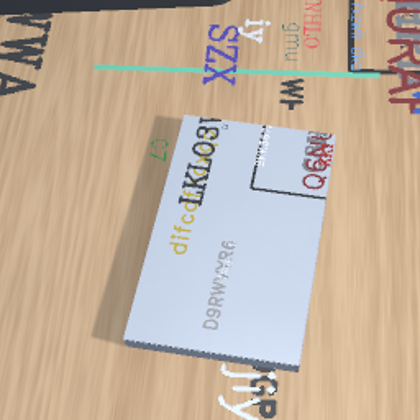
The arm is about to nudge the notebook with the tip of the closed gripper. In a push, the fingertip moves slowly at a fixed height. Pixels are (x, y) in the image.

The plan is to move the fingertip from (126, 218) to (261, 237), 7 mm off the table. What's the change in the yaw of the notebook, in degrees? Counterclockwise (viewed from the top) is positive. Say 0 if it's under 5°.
0

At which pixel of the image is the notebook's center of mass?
(237, 234)

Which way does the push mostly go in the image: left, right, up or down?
right
